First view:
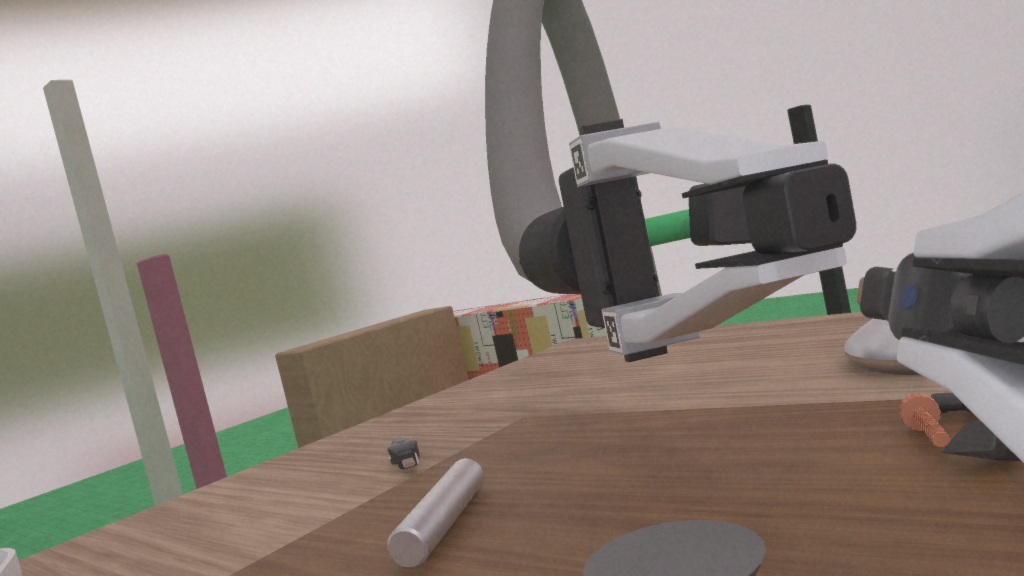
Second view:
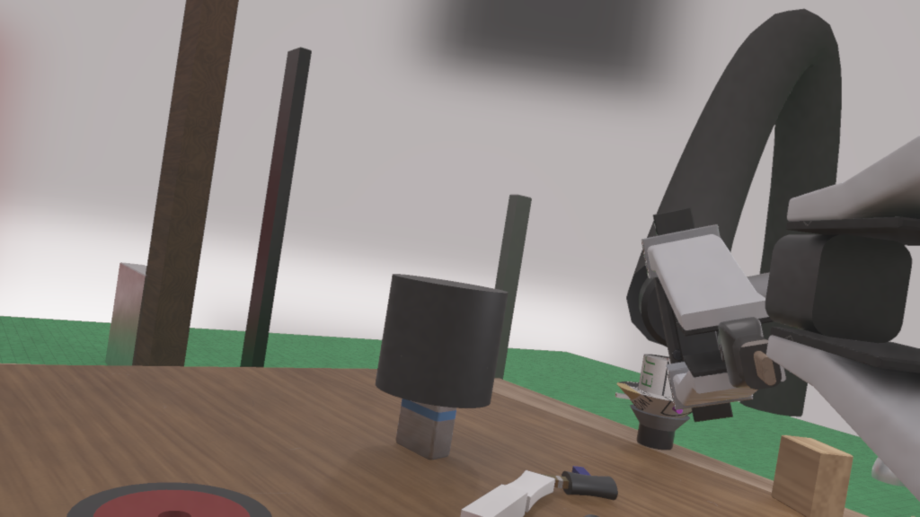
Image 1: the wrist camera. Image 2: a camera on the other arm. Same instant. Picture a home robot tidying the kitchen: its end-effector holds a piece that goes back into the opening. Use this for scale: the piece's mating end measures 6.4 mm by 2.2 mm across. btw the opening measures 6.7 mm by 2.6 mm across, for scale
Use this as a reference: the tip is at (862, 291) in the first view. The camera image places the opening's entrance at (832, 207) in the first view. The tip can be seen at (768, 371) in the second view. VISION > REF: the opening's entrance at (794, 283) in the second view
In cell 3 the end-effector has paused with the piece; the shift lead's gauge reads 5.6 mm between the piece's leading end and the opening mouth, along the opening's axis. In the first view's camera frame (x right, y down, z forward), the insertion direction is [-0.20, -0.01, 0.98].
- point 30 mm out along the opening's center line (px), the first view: (925, 192)
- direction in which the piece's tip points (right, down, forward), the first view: [0.03, -0.06, 1.00]
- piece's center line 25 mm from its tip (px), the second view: (749, 355)
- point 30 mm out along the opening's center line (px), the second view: (736, 275)
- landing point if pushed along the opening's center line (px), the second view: (780, 376)
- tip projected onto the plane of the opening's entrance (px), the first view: (847, 290)

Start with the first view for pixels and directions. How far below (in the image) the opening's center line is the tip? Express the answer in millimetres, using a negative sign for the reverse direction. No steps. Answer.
19.3

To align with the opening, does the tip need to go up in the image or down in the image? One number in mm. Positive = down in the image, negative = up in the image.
-19.3

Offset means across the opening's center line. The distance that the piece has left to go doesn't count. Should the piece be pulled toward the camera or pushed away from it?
pulled

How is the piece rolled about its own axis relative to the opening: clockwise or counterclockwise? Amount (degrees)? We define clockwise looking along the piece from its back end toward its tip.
18.8° clockwise

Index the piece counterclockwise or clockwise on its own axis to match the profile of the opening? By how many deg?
18.8° counterclockwise

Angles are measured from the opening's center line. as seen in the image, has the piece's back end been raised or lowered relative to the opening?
it's been lowered.

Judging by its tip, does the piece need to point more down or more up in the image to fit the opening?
down

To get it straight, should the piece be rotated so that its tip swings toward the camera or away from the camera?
Toward the camera

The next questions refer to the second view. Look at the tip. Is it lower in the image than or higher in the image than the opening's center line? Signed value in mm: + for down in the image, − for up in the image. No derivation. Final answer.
19.2

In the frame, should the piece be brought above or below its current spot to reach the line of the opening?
Above
